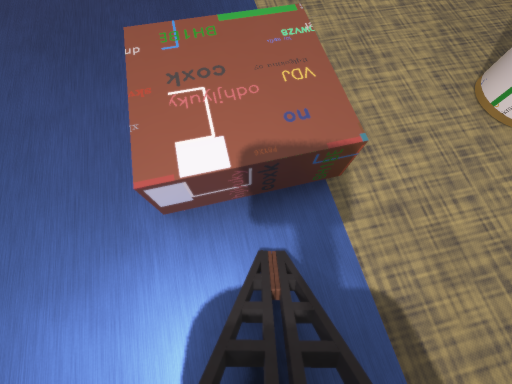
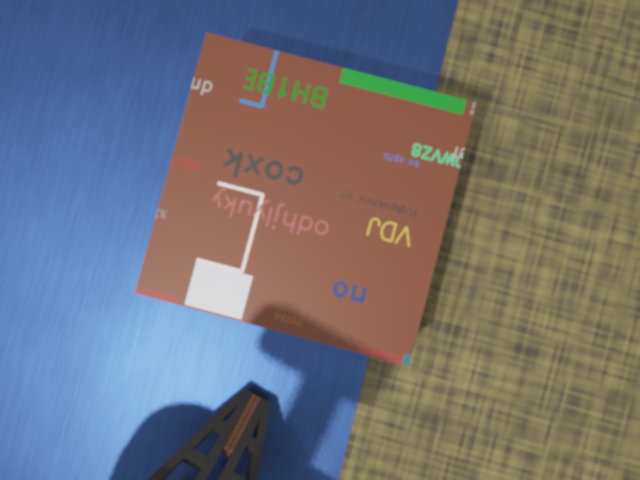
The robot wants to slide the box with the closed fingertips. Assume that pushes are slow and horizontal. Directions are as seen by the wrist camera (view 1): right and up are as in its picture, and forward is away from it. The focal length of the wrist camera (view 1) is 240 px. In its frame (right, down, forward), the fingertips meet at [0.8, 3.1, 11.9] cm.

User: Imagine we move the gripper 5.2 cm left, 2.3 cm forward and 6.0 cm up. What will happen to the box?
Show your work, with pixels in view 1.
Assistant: The push goes from [271, 255] to [181, 143].
In view 1, it goes mostly up.
The center of mass is at [235, 103]. Projected to the push's height, it's at [236, 119].
The push's line passes left of the center of mass.
Pushing up, left of the center of mass, turns it clockwise.
Answer: It slides, and turns clockwise by about 30° (seen from above).
